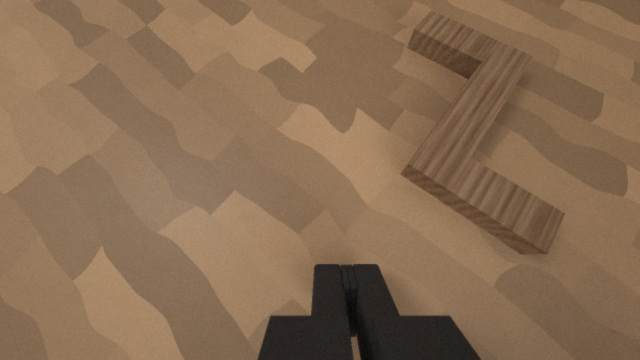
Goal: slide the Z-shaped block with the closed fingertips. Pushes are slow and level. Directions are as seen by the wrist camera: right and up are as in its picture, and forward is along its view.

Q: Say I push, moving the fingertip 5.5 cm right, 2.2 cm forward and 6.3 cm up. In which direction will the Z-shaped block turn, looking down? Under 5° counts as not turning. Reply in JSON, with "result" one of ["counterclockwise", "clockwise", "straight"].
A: {"result": "straight"}

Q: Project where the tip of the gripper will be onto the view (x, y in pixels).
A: [442, 153]

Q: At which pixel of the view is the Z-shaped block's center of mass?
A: [469, 113]
